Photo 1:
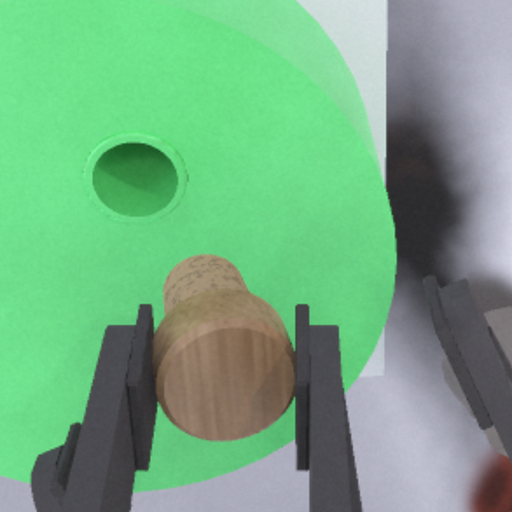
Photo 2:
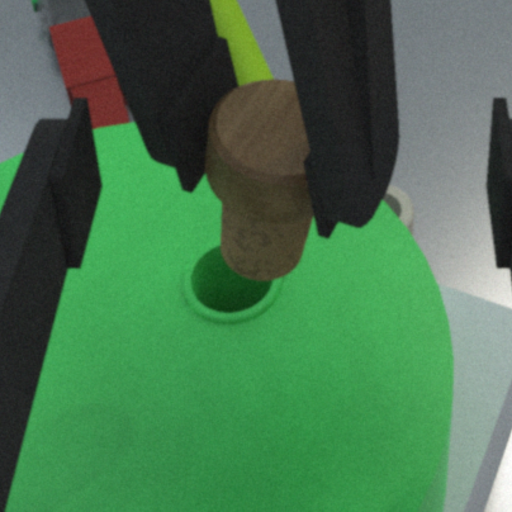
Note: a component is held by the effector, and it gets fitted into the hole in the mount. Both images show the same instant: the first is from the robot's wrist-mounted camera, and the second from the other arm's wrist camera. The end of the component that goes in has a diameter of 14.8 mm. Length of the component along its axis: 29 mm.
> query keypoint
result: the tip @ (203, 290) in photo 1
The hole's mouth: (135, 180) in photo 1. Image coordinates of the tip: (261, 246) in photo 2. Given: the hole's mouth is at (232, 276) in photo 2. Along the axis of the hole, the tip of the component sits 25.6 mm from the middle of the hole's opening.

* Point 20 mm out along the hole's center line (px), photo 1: (128, 239)
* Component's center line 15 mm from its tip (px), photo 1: (216, 336)
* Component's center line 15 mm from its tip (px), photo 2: (271, 187)
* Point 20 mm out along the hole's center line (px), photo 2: (220, 211)
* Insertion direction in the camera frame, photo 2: [0.02, 0.70, 0.72]
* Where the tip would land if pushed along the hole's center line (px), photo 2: (273, 330)
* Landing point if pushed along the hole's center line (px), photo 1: (204, 211)

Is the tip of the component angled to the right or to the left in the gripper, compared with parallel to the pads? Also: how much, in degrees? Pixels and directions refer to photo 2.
11 degrees left

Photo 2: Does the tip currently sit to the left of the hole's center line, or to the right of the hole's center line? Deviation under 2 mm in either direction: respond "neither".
Right

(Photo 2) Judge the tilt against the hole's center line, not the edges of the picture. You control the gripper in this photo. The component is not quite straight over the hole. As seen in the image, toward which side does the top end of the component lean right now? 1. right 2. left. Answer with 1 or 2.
1

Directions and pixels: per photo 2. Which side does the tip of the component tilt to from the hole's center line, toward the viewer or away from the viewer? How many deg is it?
0 degrees

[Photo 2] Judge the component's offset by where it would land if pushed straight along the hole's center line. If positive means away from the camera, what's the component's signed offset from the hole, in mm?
-12.7 mm

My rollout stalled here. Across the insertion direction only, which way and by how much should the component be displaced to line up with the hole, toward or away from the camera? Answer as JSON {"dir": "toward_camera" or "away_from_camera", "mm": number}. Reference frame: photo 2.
{"dir": "away_from_camera", "mm": 12.7}
